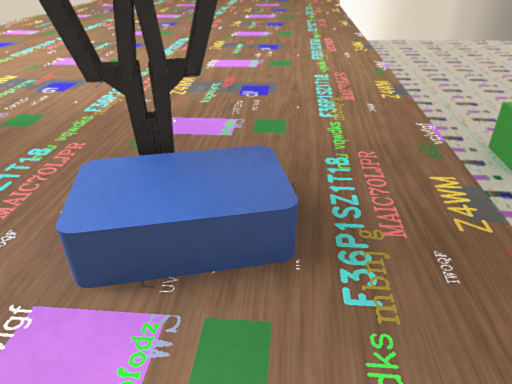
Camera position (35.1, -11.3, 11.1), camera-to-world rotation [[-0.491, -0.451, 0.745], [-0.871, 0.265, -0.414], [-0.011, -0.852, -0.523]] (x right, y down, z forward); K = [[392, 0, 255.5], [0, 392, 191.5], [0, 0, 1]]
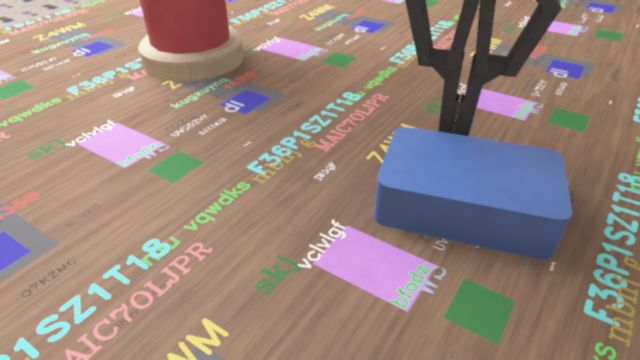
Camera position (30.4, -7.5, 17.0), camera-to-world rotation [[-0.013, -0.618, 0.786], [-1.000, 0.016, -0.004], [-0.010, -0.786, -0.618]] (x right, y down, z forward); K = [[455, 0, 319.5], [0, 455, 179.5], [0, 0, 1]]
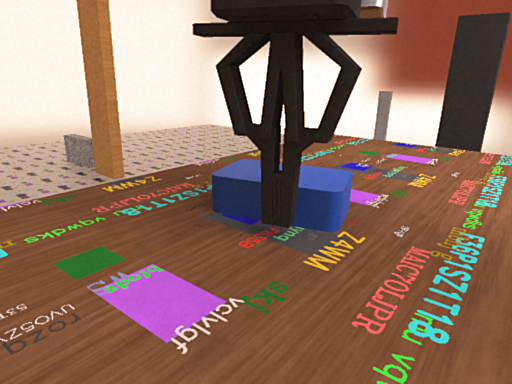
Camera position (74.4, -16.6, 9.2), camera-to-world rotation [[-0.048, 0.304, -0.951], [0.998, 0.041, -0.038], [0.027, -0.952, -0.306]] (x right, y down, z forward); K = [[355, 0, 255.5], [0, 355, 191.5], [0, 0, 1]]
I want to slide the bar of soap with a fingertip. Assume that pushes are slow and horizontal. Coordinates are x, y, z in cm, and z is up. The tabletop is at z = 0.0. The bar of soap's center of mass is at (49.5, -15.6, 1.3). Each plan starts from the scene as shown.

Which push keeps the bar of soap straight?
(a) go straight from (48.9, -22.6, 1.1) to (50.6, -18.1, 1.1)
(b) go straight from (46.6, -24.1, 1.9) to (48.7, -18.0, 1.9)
(b)

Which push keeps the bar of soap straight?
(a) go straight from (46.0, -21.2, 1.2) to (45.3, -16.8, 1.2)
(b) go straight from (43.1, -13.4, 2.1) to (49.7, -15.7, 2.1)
(b)

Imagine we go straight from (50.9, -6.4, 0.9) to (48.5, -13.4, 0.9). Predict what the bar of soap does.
It slides, and turns counterclockwise by about 10° (seen from above).

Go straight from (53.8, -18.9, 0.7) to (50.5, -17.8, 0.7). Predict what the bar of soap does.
It slides, and turns clockwise by about 10° (seen from above).

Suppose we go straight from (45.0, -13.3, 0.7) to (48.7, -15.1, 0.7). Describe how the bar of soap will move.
It slides along with almost no turn.
